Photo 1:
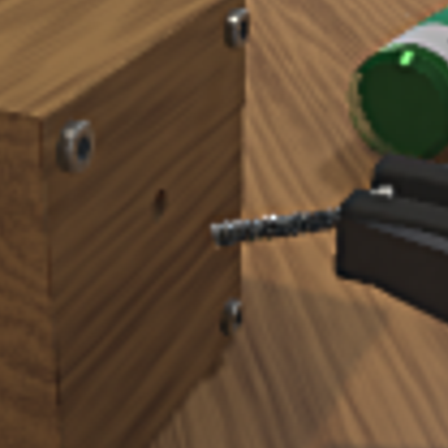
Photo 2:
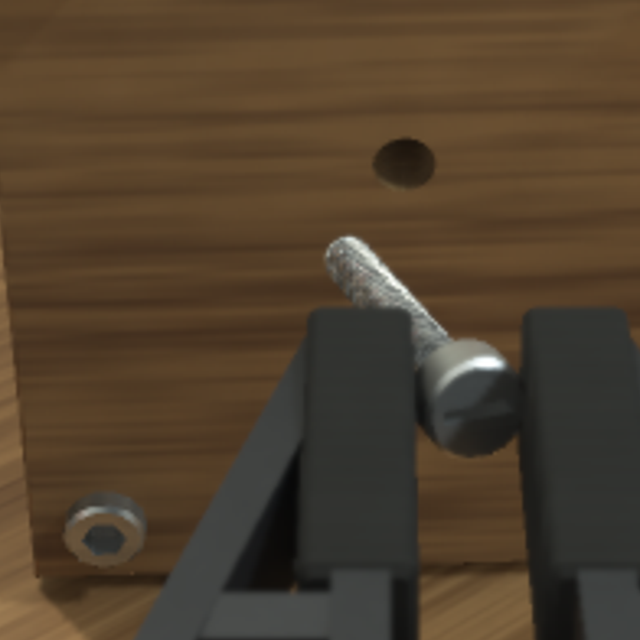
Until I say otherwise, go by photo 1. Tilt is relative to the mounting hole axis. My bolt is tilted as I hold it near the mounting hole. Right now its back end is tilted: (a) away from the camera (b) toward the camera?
a
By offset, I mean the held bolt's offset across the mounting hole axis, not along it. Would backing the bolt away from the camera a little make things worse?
No
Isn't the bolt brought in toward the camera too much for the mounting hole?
Yes
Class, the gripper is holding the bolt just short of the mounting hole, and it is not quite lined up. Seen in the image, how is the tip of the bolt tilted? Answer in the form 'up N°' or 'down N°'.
down 20.1°
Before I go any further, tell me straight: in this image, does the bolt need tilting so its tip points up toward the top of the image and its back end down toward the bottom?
Yes
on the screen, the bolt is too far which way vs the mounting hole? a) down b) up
a
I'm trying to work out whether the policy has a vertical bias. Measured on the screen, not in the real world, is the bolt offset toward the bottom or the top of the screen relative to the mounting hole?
Bottom
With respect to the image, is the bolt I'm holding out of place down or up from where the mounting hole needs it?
down
